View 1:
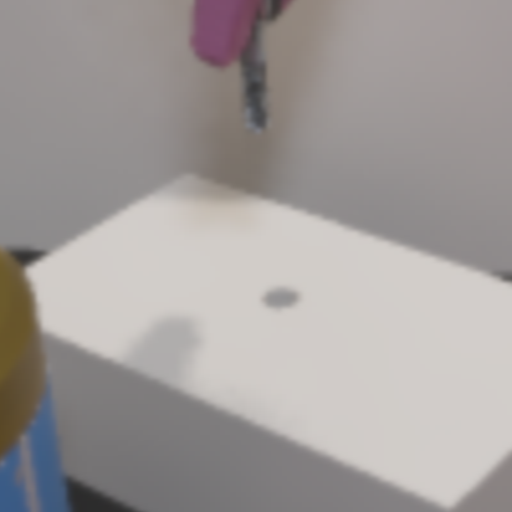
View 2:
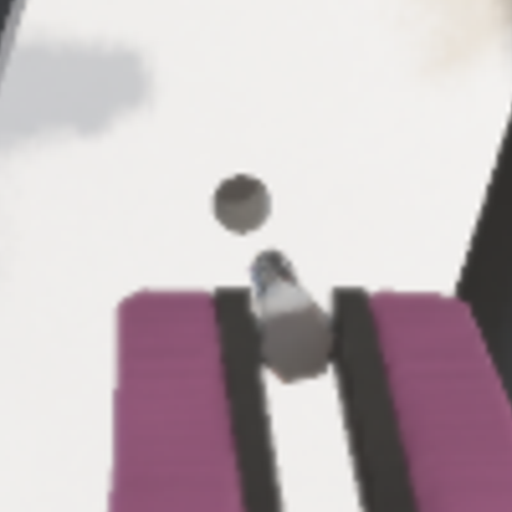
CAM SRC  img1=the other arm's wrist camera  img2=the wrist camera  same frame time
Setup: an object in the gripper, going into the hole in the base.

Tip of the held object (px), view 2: (271, 270)
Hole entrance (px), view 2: (241, 204)
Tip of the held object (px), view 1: (257, 125)
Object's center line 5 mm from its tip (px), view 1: (254, 84)
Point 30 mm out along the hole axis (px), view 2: (281, 321)
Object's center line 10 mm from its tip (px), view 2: (286, 313)
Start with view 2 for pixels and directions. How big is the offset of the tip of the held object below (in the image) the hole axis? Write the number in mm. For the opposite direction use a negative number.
-1.2
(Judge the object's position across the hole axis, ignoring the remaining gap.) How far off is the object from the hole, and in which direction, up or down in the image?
1.2 mm up
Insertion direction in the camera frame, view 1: [0.06, 0.90, 0.43]
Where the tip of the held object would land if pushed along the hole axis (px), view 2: (242, 188)
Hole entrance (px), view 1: (280, 298)
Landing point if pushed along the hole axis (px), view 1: (271, 296)
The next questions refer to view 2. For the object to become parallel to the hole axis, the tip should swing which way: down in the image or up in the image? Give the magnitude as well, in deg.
0°
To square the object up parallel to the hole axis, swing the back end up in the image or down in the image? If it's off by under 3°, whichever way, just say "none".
none
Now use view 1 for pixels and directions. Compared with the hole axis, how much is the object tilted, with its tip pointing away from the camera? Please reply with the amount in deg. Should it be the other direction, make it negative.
0
